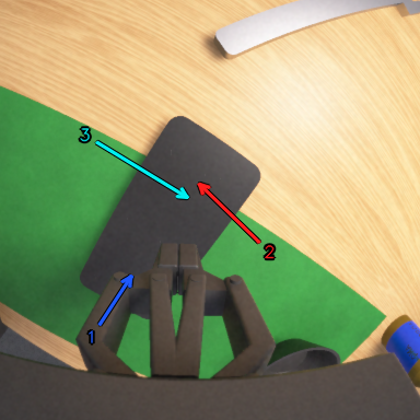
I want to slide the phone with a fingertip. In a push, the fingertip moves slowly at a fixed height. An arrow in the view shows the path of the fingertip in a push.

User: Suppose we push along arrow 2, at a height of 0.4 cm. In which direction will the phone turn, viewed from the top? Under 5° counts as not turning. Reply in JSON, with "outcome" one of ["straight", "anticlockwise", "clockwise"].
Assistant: {"outcome": "anticlockwise"}
